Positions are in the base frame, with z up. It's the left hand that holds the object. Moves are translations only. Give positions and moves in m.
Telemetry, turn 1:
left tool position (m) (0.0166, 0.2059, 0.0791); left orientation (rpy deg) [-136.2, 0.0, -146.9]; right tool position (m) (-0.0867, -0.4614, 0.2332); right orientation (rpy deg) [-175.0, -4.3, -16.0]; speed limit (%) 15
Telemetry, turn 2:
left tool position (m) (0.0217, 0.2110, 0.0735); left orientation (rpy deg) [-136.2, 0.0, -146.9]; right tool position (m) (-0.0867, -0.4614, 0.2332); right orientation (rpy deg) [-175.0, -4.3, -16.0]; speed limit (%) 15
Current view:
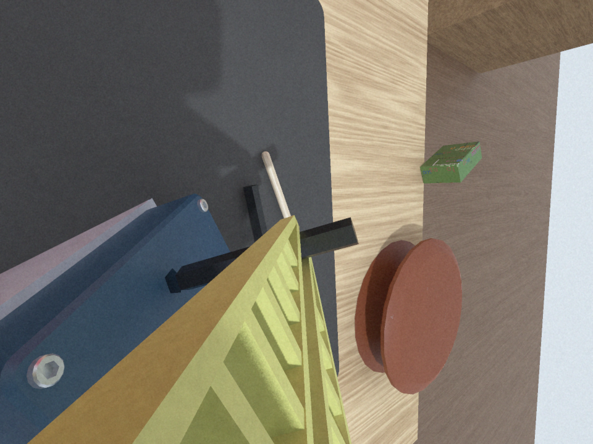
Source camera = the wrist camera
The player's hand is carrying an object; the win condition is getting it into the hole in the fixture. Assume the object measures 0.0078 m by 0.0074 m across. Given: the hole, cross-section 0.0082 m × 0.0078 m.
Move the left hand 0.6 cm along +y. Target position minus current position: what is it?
(0.0000, 0.0060, 0.0000)
